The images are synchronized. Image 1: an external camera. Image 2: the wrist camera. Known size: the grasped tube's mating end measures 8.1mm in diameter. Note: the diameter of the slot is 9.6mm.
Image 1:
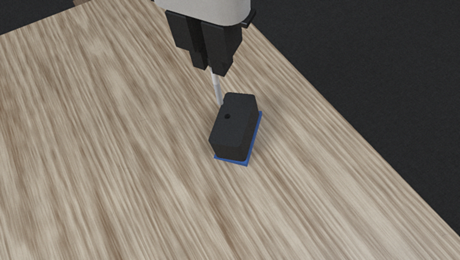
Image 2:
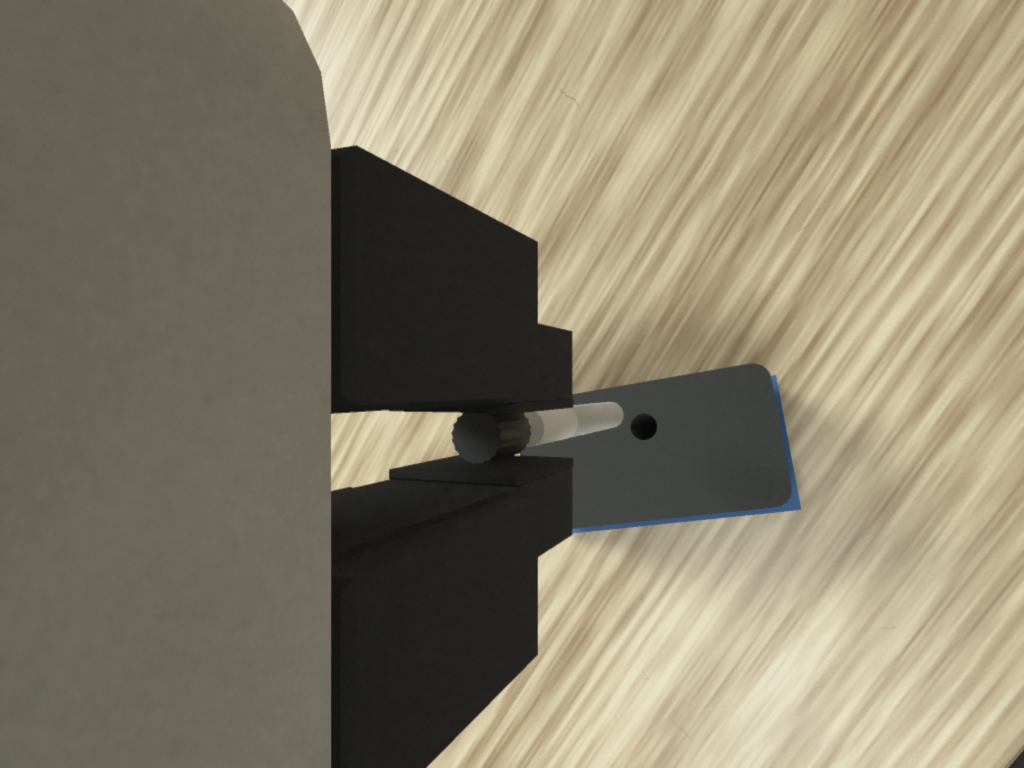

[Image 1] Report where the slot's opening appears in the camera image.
[227, 116]
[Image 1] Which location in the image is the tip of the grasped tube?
[220, 103]
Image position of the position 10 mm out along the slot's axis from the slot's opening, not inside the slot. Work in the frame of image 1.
[225, 112]
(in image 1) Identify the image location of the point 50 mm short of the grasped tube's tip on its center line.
[216, 81]
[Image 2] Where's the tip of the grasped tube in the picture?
[611, 414]
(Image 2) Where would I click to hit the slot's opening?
[643, 426]
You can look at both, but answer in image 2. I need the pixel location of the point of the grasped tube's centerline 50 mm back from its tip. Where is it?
[559, 423]
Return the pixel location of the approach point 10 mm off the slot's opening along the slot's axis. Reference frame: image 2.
[638, 423]
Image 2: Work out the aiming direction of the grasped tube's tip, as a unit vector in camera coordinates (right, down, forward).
[0.39, 0.00, 0.92]
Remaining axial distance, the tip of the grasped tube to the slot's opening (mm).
36.4 mm
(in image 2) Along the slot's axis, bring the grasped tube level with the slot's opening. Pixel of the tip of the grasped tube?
[635, 426]
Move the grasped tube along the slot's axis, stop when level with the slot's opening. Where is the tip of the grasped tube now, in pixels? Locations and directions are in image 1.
[226, 117]
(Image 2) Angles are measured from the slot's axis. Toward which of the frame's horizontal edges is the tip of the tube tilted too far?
Toward the top edge
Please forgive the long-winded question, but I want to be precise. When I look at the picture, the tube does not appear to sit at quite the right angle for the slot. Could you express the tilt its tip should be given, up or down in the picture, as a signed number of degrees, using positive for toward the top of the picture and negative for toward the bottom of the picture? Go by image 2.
-8.7°
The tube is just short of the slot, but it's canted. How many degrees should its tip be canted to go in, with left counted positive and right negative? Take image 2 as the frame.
+1.6°
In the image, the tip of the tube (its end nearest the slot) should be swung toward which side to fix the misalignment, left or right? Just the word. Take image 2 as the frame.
left
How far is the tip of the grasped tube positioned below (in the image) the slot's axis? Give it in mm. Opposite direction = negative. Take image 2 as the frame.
-0.3
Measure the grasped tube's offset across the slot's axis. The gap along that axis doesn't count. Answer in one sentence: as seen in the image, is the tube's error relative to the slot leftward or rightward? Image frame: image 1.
Its error is leftward.
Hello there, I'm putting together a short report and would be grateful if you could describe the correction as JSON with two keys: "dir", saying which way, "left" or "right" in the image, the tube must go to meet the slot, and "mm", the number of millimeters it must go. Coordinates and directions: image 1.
{"dir": "right", "mm": 2.3}
